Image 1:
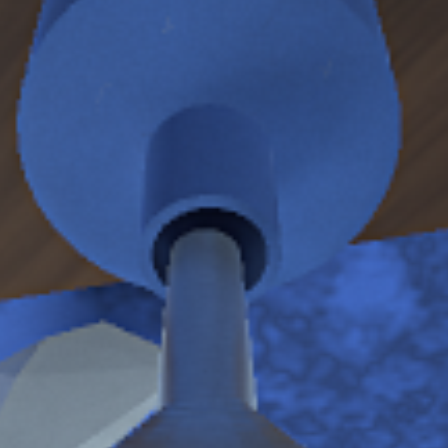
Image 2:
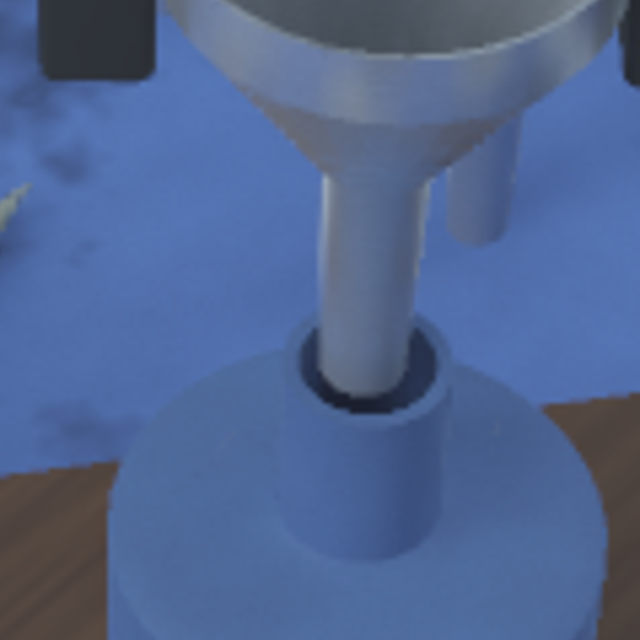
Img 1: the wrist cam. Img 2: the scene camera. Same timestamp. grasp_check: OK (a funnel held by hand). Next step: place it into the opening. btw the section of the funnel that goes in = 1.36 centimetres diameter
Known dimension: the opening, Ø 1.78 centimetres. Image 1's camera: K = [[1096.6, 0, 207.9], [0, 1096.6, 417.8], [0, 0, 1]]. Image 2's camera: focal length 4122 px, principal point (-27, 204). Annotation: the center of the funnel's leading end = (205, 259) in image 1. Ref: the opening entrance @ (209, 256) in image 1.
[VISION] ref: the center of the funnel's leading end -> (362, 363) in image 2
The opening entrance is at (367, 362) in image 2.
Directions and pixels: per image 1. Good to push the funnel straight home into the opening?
Yes. It's lined up and straight, so guide it straight in.
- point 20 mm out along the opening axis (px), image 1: (210, 341)
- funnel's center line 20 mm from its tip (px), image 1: (206, 344)
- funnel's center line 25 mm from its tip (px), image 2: (372, 227)
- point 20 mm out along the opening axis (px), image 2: (375, 254)
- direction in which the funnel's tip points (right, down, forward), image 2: [0.02, 0.70, 0.72]
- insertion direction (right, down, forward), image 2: [0.02, 0.70, 0.72]
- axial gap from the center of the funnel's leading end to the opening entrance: 0 mm
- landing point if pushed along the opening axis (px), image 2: (362, 364)
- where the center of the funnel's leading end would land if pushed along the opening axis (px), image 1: (205, 258)
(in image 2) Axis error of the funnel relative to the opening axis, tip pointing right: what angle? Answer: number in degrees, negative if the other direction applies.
-0.2
